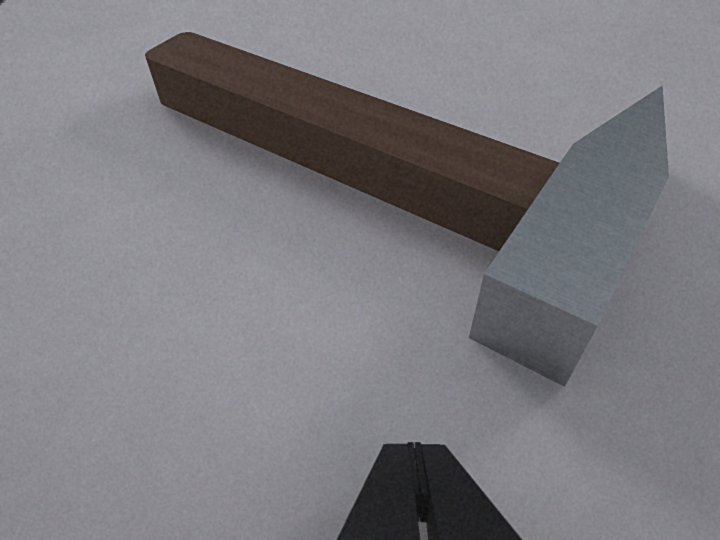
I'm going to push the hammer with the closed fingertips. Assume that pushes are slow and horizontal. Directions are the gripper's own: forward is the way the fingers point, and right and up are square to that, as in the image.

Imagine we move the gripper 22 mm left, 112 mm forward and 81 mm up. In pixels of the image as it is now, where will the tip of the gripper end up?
(346, 126)

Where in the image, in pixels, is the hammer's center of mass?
(556, 218)

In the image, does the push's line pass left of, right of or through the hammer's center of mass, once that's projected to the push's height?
Left of it

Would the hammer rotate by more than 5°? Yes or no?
Yes
